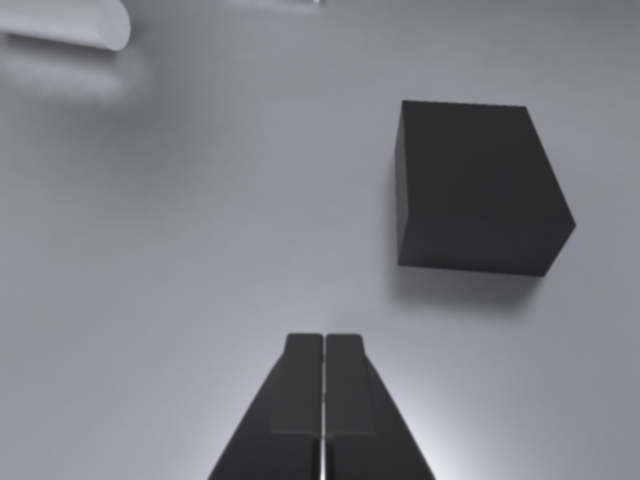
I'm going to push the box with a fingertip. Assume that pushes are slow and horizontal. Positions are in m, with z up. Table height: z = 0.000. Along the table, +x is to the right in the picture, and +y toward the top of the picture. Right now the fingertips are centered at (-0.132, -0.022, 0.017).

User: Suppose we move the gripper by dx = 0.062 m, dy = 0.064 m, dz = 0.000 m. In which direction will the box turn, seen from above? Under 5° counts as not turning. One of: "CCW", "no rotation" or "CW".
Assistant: CCW
